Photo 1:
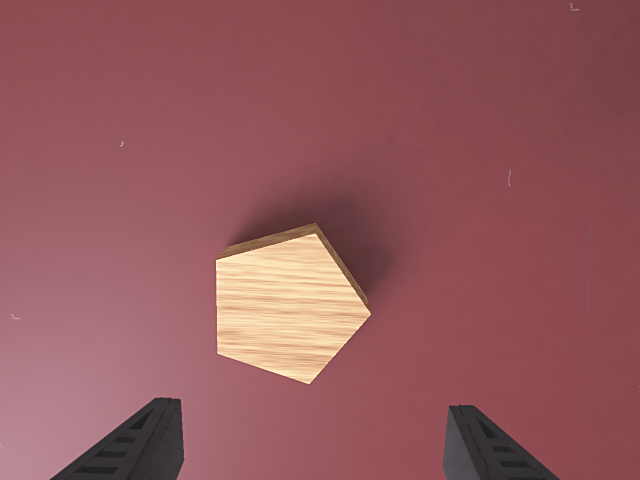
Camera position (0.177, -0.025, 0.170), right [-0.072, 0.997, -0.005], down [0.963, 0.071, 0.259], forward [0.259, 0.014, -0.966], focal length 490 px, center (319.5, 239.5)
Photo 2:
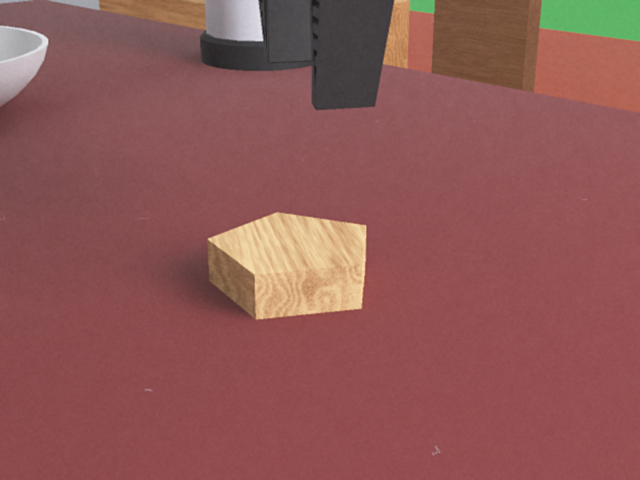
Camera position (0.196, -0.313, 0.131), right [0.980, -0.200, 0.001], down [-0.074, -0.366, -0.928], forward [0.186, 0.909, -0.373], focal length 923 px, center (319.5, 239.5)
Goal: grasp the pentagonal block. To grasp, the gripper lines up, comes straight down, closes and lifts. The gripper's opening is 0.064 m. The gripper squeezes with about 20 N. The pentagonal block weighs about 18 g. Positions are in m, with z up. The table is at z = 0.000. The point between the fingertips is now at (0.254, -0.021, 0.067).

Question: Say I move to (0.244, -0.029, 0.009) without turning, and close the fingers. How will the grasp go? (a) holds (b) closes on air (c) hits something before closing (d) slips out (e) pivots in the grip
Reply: a
